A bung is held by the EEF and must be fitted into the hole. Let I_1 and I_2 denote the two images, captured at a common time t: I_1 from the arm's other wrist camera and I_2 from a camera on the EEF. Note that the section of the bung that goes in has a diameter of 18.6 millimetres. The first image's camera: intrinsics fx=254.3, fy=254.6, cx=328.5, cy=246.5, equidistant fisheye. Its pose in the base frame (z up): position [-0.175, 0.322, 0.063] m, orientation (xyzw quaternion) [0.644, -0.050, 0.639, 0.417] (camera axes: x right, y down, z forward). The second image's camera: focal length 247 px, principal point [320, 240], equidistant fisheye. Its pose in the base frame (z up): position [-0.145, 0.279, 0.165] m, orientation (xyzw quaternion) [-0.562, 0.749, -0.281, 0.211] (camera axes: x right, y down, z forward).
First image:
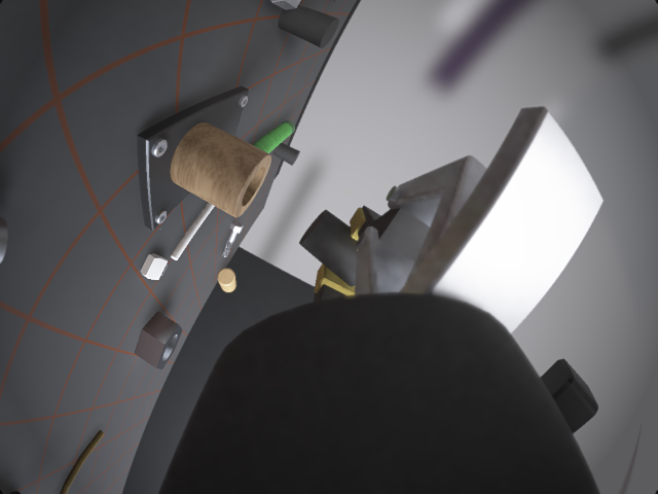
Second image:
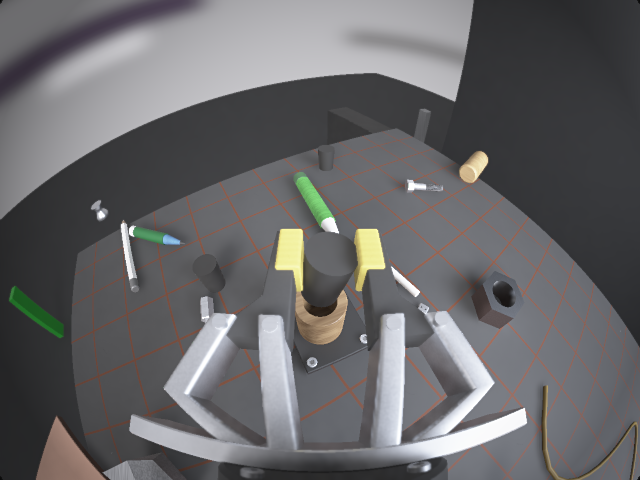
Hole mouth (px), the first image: [253, 186]
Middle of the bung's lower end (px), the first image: [312, 226]
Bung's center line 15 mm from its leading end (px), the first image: [341, 249]
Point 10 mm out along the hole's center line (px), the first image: [273, 197]
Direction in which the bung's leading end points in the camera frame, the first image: [-0.77, -0.60, -0.22]
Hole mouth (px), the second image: [320, 301]
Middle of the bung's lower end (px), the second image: [319, 289]
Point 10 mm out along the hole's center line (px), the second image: [320, 292]
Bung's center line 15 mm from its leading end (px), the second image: [326, 270]
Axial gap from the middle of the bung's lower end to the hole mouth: 29.8 mm
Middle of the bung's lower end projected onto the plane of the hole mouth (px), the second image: [319, 316]
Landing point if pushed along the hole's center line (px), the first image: [246, 190]
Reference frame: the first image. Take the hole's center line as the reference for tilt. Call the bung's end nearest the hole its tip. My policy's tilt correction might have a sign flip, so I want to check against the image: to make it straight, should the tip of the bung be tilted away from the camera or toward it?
The tip should be tilted away from the camera.
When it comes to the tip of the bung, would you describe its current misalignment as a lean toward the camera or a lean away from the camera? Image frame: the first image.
Toward
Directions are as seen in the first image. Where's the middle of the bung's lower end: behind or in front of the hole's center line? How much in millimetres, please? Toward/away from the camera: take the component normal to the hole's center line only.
In front, 9.1 mm
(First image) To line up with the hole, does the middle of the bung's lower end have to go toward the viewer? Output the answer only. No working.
No
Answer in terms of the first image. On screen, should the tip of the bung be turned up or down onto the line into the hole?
down
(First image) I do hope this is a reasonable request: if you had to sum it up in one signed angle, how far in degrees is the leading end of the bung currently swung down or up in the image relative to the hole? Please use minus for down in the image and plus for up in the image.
+9°
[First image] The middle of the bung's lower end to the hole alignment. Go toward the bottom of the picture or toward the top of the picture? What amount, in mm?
Up, 2.8 mm
